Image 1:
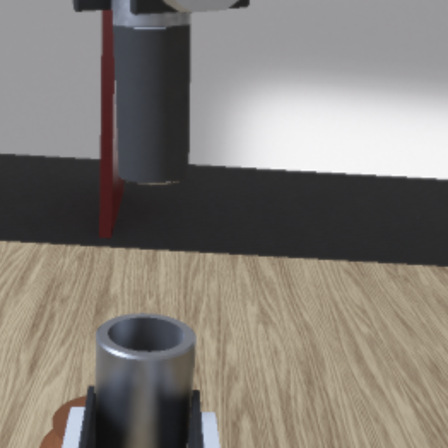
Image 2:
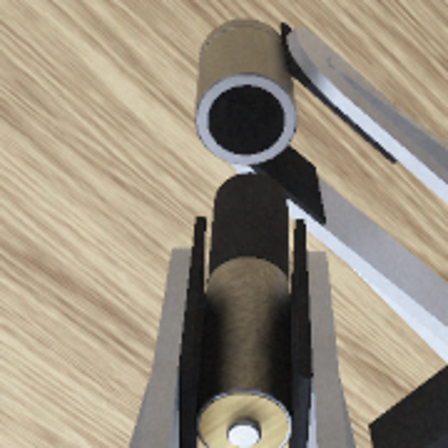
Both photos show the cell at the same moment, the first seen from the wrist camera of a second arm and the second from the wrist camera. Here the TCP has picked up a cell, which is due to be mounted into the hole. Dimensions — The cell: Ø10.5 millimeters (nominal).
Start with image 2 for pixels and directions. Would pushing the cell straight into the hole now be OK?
No. Tilt the cell's tail end 2° right and 2° closer to the camera, pivoting on its tip. Then guide it straight in.
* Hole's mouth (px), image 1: (146, 333)
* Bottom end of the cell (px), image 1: (153, 176)
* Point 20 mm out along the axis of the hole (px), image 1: (151, 217)
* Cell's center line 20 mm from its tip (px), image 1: (151, 28)
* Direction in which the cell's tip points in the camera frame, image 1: [0.01, 0.87, 0.49]
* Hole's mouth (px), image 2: (246, 120)
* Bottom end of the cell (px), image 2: (251, 202)
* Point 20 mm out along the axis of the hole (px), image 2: (248, 180)
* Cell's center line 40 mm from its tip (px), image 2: (244, 400)
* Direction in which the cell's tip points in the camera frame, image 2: [0.01, -0.52, 0.85]
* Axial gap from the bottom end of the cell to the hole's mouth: 26 mm
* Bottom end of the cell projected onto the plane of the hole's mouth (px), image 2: (248, 121)
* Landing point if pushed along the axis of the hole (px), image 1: (146, 334)
